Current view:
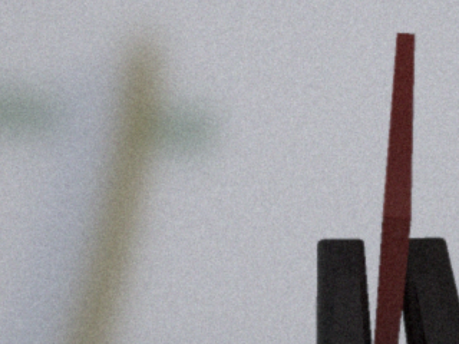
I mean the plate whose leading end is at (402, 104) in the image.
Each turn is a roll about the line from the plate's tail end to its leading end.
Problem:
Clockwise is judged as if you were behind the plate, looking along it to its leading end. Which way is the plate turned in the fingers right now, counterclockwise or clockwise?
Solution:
Counterclockwise
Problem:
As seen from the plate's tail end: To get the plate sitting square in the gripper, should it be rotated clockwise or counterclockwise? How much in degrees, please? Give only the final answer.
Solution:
Clockwise, 8°
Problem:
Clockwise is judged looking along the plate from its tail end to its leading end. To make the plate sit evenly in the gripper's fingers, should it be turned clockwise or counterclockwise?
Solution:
Clockwise
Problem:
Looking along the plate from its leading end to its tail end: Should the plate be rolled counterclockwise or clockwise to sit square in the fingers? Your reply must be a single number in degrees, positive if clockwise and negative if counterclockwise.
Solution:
-8
